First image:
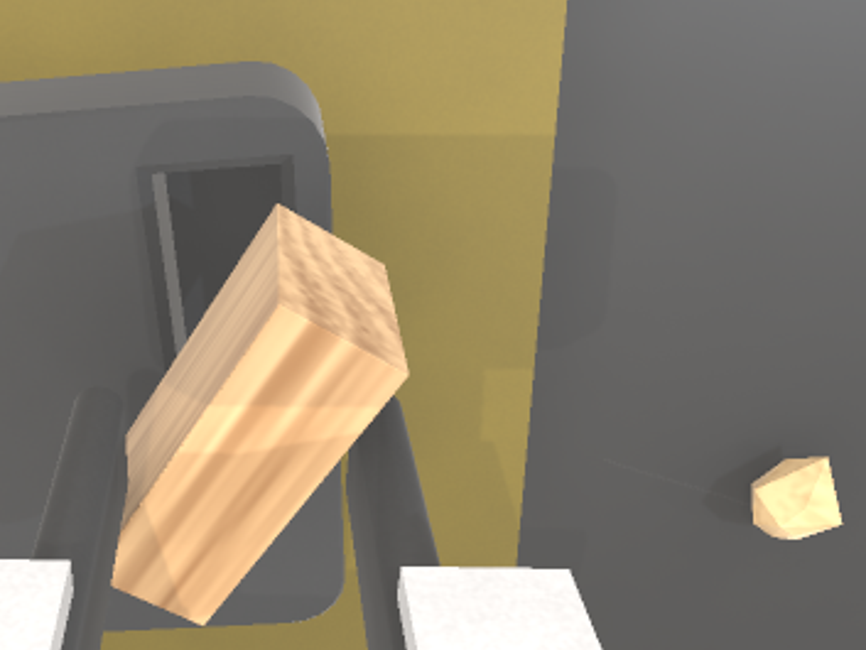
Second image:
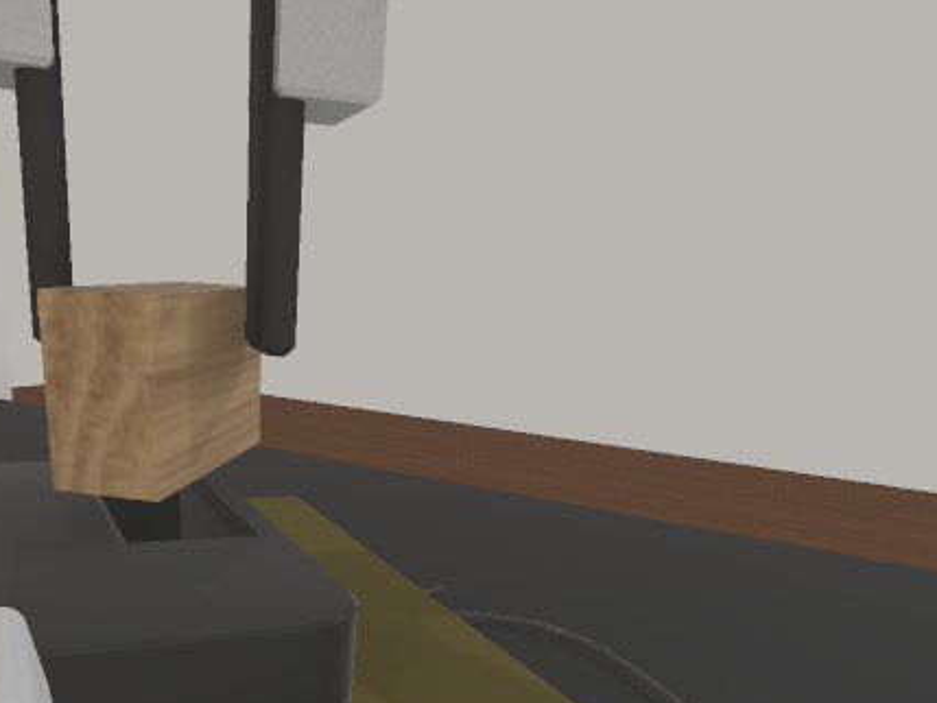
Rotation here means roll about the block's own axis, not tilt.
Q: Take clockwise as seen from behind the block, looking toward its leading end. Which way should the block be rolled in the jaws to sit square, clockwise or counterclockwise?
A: counterclockwise
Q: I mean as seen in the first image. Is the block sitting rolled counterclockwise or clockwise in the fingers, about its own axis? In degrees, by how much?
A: clockwise, 29.8 degrees
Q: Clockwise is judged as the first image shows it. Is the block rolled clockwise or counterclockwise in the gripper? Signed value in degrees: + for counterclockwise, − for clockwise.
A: -29.8
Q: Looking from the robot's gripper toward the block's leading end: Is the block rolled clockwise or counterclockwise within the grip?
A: clockwise
